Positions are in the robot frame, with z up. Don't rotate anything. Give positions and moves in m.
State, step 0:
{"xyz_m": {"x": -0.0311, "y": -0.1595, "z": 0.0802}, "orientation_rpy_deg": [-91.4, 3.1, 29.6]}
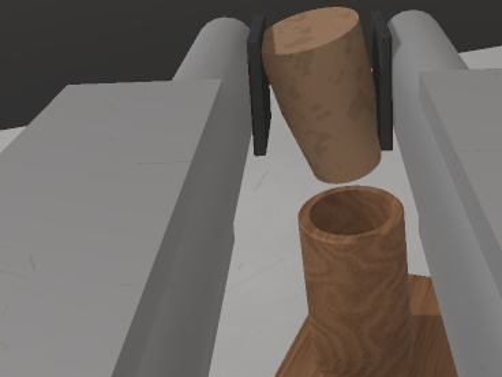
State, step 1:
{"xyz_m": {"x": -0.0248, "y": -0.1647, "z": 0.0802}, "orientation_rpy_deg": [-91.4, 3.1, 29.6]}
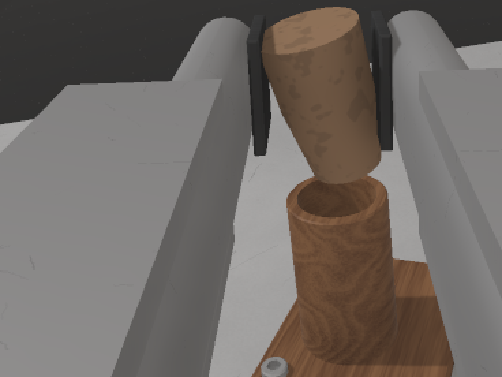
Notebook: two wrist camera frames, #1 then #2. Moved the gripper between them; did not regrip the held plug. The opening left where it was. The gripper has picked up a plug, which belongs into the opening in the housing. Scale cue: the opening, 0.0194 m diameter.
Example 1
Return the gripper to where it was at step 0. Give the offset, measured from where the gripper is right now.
{"x": -0.0063, "y": 0.0052, "z": 0.0000}
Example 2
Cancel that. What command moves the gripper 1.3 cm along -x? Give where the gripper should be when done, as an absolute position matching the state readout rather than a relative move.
{"x": -0.0378, "y": -0.1647, "z": 0.0802}
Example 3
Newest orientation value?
[-91.4, 3.1, 29.6]
